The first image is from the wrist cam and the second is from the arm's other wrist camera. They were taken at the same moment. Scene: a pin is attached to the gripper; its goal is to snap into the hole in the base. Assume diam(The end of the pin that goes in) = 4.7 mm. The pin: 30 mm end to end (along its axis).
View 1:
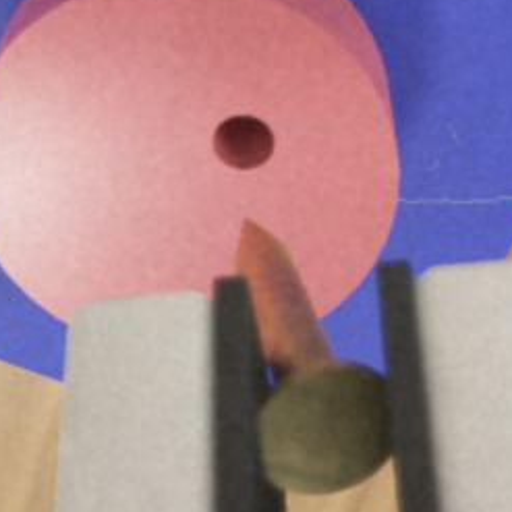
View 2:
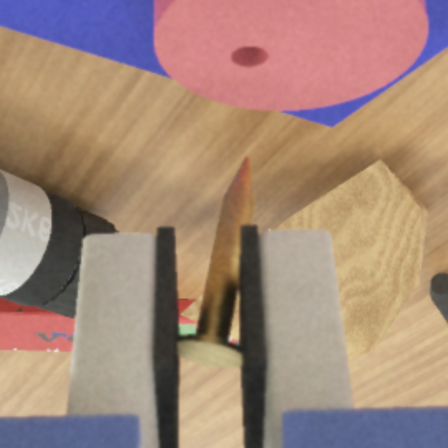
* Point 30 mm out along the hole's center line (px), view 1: (232, 322)
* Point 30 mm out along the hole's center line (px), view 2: (257, 237)
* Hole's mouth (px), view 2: (249, 56)
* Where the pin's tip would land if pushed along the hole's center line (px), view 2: (243, 60)
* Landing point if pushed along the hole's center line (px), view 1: (251, 130)
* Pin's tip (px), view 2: (247, 158)
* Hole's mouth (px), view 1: (243, 142)
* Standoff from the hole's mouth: 17.0 mm
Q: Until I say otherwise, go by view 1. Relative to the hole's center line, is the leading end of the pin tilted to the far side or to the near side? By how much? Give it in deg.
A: Far side, 2.8°
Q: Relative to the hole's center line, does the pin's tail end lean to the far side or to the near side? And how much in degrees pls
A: Near side, 2.8°
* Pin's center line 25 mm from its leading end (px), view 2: (215, 320)
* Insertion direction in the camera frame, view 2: [-0.03, -0.86, 0.51]
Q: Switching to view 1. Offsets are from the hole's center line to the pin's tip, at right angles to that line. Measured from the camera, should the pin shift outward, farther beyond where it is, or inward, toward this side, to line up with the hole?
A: Outward
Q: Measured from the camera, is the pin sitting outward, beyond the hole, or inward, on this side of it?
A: Inward
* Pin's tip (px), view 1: (247, 222)
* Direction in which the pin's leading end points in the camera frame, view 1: [-0.28, -0.49, 0.82]
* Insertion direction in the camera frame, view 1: [-0.07, -0.53, 0.84]
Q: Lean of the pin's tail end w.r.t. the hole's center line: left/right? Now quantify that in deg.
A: Right, 11.7°
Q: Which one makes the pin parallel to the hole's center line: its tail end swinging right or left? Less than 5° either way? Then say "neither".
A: Left
